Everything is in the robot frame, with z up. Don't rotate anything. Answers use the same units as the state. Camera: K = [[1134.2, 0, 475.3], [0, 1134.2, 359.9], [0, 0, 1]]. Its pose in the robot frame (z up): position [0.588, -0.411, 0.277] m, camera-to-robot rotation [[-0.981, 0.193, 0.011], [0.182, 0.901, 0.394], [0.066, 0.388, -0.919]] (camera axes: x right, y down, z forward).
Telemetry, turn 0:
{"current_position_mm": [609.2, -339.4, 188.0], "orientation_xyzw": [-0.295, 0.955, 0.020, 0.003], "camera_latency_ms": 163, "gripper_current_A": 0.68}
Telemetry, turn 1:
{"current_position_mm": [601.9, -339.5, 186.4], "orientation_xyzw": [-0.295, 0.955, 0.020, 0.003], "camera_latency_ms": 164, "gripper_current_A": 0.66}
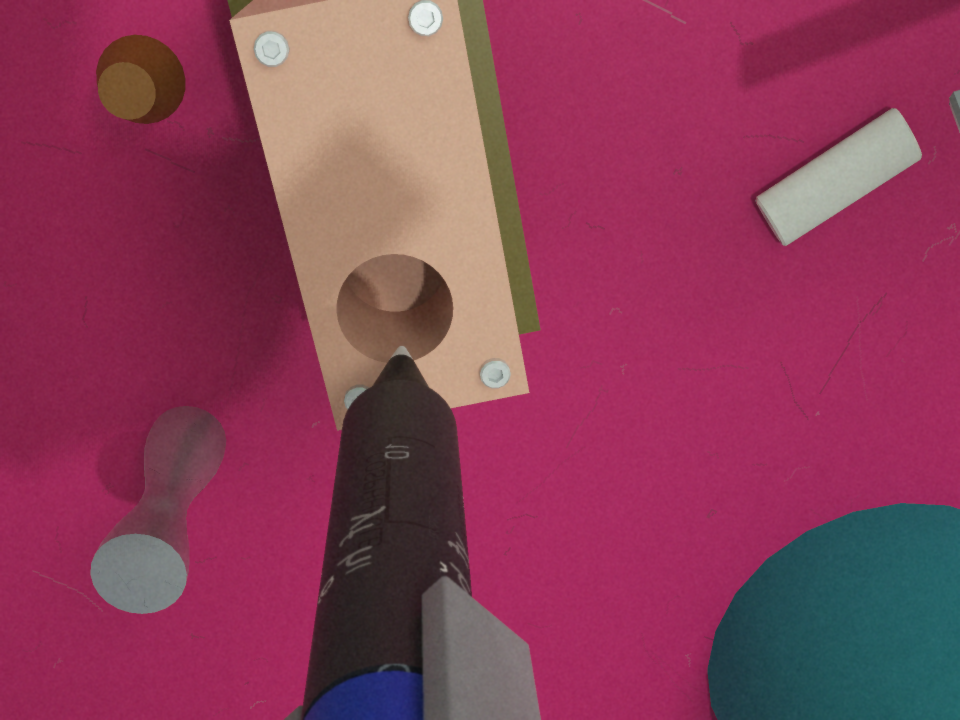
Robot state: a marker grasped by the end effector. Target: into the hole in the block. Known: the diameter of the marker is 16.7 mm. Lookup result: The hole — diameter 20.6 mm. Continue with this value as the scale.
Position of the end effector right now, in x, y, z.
[601.9, -339.5, 186.4]
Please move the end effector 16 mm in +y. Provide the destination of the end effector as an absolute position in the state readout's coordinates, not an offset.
[601.9, -323.5, 186.4]
